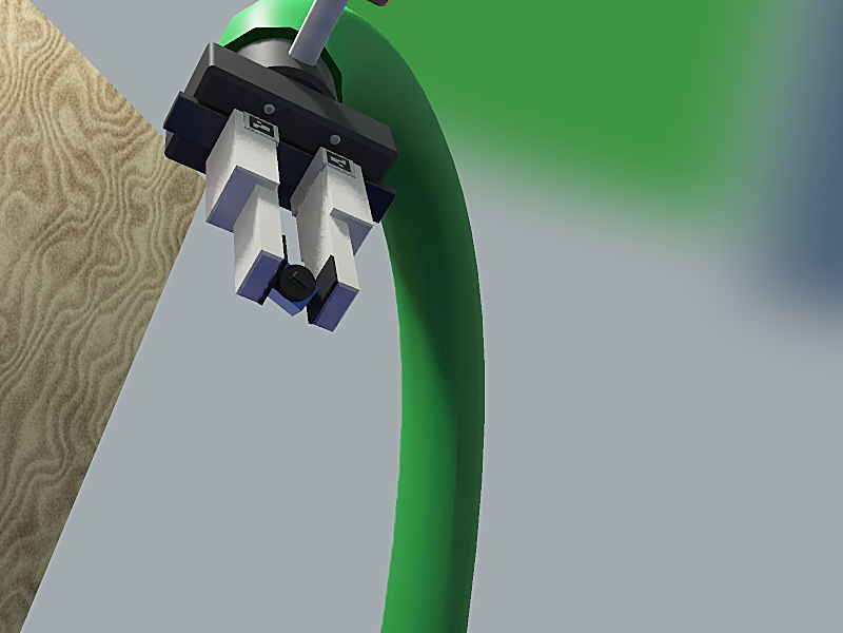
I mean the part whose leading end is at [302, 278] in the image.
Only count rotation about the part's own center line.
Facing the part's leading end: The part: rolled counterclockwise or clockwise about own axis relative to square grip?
clockwise
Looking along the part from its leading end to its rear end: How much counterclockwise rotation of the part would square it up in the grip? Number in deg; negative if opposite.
19
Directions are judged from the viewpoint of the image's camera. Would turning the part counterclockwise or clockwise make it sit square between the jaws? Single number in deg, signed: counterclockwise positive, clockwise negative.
19
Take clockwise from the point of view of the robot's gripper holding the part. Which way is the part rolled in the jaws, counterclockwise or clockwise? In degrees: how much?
counterclockwise, 19 degrees
